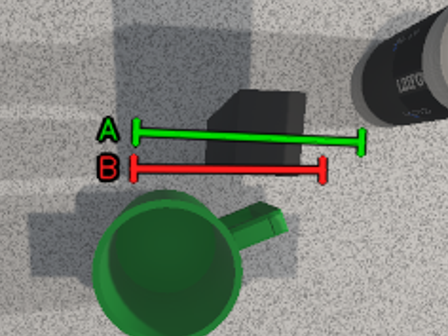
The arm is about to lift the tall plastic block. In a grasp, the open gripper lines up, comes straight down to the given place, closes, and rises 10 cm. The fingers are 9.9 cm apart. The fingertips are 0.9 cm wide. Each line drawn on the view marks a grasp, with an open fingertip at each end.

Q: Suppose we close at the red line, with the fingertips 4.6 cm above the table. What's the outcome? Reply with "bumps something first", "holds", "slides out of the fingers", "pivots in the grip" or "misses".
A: holds
